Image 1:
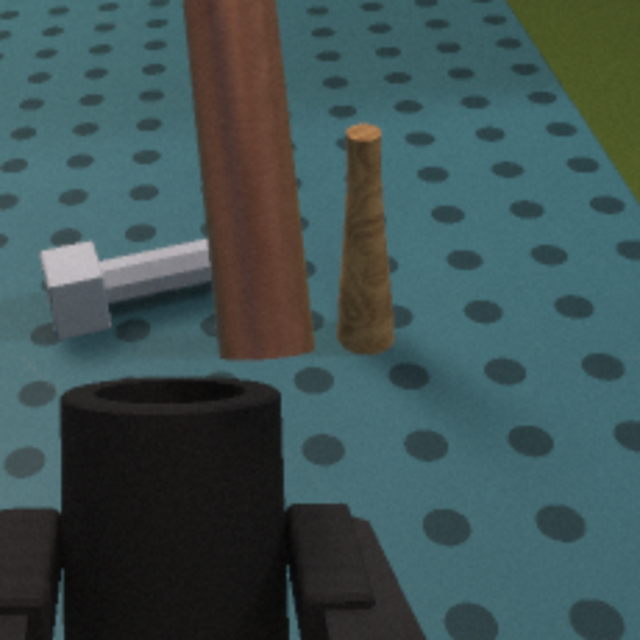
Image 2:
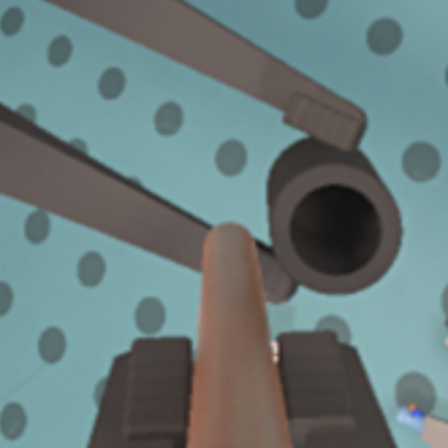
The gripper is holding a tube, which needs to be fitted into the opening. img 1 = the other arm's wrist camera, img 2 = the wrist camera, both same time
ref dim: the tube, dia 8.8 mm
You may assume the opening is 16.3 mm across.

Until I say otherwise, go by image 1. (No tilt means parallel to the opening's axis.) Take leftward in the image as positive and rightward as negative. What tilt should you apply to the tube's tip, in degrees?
4°
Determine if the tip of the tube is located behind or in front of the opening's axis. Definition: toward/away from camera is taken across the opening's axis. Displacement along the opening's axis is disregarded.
in front
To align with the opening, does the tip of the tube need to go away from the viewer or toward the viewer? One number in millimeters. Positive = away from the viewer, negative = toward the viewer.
15.9
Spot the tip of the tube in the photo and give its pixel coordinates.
(267,352)
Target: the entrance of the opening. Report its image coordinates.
(170,391)
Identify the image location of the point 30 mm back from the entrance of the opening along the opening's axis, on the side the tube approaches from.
(163,111)
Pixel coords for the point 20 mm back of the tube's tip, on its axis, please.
(243,137)
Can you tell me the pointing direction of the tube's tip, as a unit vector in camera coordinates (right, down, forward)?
[0.10, 0.99, -0.10]
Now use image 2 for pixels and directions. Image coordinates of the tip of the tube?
(229,247)
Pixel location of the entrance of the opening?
(335,229)
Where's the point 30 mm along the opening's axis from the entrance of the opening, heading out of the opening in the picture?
(352,278)
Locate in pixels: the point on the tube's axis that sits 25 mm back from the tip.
(231,279)
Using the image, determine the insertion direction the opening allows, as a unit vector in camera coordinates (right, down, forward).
[0.05, 0.02, 1.00]
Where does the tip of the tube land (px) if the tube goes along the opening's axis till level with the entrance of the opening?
(230,239)
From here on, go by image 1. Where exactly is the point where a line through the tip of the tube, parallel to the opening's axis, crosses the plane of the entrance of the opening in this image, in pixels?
(269,416)
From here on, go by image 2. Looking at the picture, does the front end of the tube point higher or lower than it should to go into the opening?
lower
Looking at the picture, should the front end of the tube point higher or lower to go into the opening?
higher
